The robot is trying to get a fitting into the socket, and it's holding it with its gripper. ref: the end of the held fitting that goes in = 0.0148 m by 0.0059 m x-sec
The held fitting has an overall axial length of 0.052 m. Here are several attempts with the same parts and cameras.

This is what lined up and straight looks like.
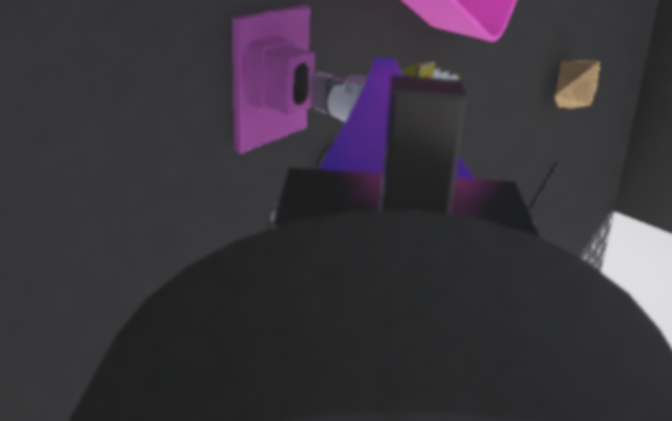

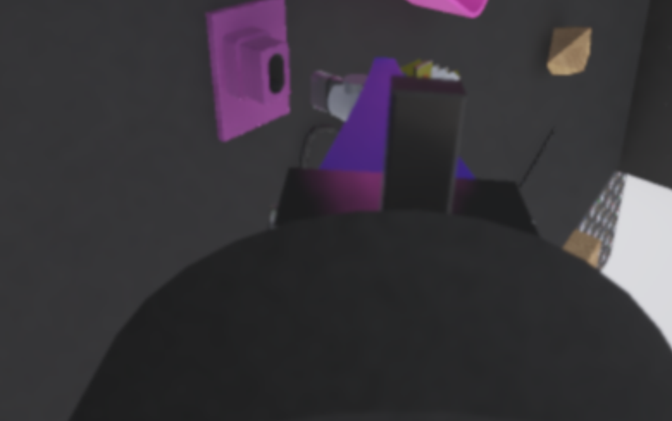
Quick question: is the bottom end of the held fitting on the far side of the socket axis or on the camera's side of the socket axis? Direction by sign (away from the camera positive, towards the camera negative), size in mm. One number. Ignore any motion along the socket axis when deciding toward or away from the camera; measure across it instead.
0
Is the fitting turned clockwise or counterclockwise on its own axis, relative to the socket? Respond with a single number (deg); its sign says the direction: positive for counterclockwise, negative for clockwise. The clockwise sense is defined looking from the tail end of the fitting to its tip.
0
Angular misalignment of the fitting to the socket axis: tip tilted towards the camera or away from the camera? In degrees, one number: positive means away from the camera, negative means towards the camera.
0
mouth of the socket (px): (276, 73)

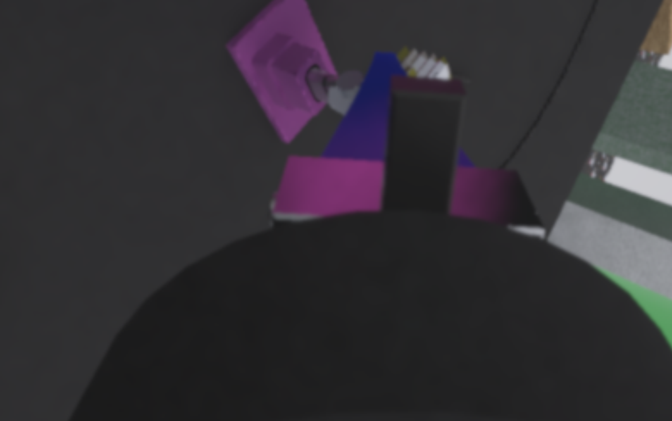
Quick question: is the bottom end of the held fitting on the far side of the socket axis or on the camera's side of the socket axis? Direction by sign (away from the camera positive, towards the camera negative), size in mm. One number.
-1
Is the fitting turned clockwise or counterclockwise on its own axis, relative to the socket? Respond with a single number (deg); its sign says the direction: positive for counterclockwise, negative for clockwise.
0
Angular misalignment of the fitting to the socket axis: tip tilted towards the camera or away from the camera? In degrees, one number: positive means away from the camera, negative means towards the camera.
0
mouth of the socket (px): (317, 83)

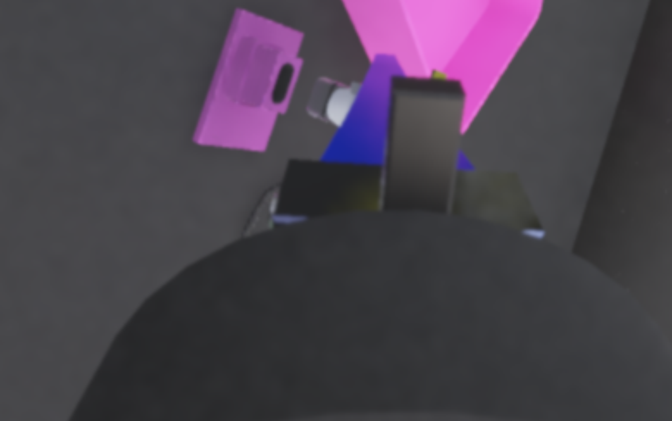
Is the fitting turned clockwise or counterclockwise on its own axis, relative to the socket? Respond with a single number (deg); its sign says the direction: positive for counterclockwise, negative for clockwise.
0
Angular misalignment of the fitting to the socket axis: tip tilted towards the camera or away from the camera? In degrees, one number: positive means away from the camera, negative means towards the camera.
0
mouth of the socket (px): (282, 83)
